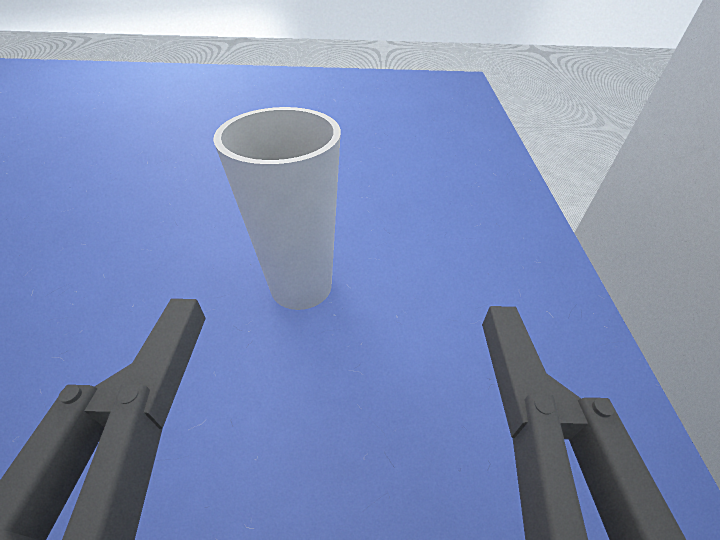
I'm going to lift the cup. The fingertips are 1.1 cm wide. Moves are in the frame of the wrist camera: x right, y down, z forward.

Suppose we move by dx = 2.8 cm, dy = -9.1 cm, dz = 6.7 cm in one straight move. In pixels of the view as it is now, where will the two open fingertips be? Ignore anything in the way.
(311, 120) and (495, 123)

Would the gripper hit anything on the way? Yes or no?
Yes

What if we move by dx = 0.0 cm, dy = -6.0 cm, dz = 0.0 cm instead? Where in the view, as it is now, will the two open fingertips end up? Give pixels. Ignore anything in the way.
(201, 130) and (485, 136)

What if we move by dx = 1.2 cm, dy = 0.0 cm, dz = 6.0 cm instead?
(278, 296) and (469, 301)
